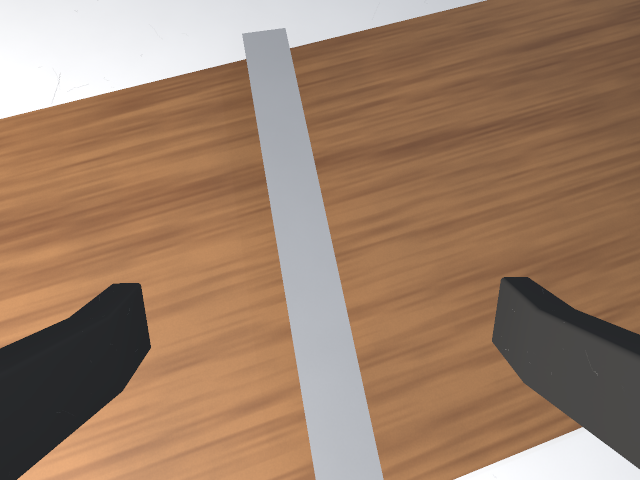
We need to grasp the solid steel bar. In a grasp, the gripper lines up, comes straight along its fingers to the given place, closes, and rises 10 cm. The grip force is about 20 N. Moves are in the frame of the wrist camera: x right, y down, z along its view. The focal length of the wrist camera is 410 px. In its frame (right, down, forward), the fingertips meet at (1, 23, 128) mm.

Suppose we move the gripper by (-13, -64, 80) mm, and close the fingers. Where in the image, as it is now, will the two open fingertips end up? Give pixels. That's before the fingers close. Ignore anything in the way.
(188, 160) and (404, 158)

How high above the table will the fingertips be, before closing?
27 mm

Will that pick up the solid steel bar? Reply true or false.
false
